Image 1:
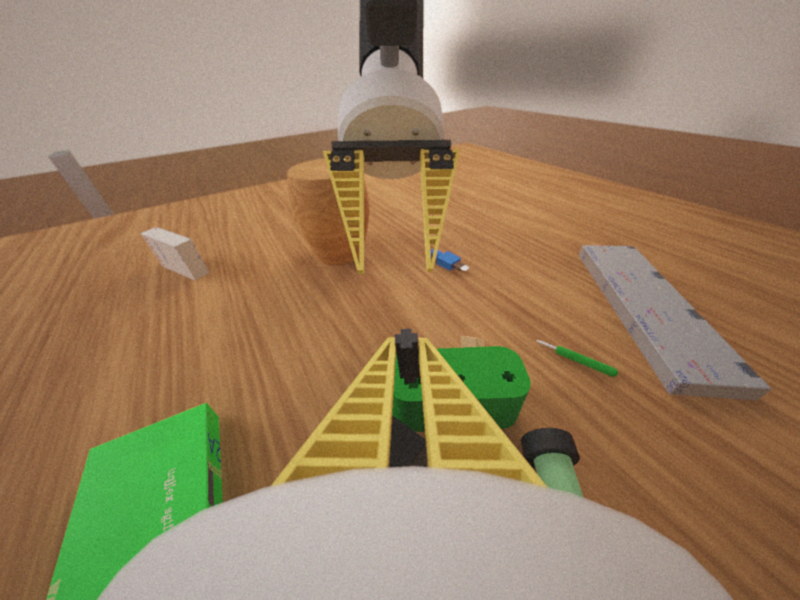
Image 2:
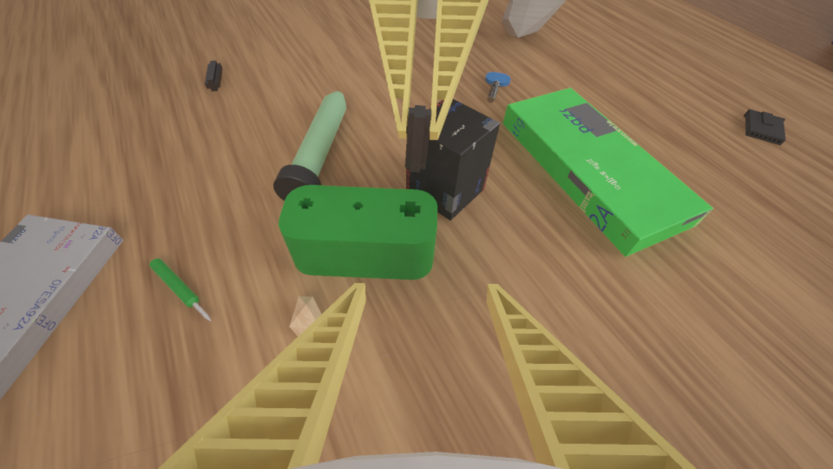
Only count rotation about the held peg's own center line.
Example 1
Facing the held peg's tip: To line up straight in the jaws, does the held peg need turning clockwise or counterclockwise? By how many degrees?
Counterclockwise, 2.0°
